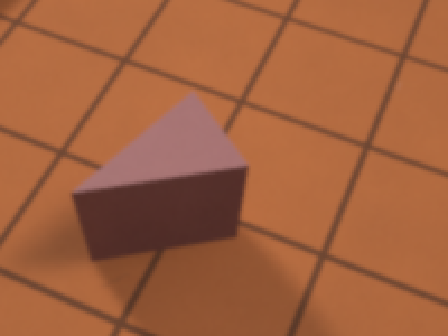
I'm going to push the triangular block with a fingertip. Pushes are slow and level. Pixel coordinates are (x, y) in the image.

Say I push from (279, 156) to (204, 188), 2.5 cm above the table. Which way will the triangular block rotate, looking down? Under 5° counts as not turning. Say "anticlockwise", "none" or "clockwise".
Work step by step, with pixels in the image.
In the image, it goes mostly left.
The center of mass is at (173, 188). Projected to the push's height, it's at (173, 180).
The push's line passes below the center of mass.
Pushing left, below the center of mass, turns it clockwise.
Answer: clockwise
